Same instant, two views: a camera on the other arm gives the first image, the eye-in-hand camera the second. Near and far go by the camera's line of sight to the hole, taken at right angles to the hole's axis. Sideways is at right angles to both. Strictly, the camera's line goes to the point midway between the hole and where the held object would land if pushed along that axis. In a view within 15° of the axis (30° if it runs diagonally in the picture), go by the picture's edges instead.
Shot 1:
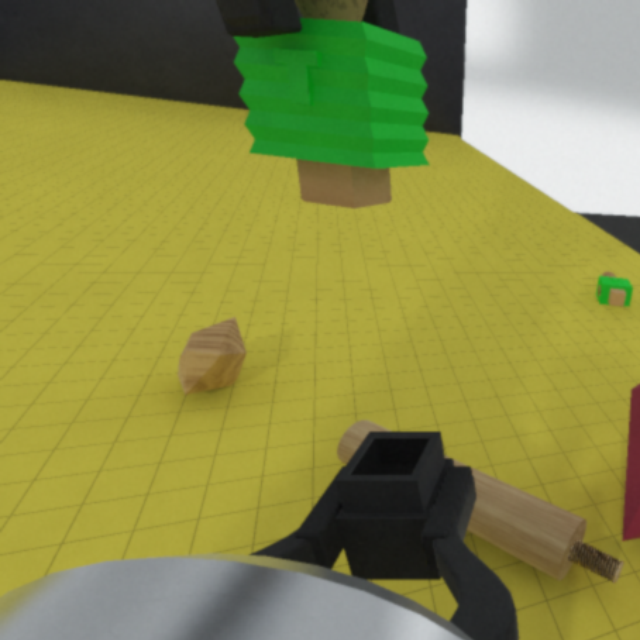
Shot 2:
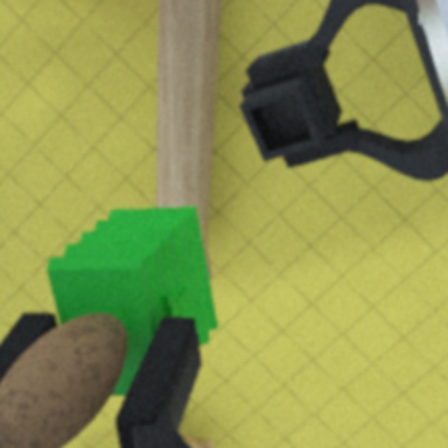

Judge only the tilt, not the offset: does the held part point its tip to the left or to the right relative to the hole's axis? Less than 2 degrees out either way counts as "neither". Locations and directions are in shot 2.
Right
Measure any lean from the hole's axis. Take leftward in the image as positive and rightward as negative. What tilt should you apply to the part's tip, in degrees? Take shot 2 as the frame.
6°
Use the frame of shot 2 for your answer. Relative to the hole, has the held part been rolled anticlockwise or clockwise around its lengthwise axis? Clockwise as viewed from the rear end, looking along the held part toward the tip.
Clockwise
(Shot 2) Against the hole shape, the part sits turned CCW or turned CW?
CW
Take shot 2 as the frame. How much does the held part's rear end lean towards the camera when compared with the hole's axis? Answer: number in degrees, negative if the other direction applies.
+1
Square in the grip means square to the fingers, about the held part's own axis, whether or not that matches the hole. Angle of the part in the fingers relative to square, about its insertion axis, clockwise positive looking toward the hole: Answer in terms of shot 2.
-7°
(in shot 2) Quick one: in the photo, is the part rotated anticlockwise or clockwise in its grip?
It's rotated anticlockwise in its grip.
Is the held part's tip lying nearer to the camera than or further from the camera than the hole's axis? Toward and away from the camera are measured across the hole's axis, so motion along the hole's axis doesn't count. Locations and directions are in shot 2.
Further
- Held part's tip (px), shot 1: (348, 202)
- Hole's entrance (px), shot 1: (391, 454)
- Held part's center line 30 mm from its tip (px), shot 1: (332, 30)
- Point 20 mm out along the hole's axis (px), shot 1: (375, 378)
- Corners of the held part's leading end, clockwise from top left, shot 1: (304, 201), (343, 196), (389, 202), (354, 208)
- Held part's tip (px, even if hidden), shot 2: (182, 250)
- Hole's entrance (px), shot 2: (280, 125)
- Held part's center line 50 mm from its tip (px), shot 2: (35, 412)
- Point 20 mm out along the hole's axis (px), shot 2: (263, 155)
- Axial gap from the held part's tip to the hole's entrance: 54.7 mm
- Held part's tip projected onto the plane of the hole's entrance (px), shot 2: (249, 146)
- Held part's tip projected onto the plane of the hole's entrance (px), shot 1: (395, 427)
